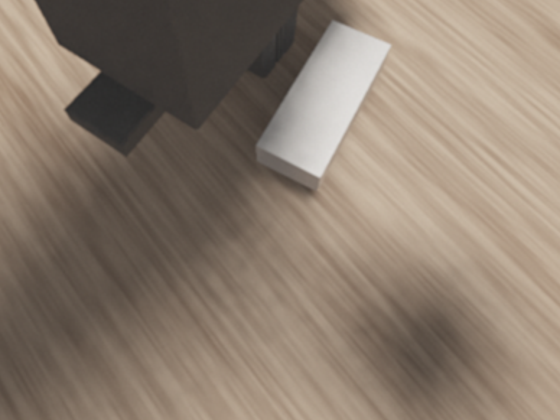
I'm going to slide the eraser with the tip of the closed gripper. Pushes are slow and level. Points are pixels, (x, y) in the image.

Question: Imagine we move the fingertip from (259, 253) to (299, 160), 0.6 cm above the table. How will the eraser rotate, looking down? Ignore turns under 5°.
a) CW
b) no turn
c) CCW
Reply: b

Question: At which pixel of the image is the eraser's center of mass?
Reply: (325, 101)
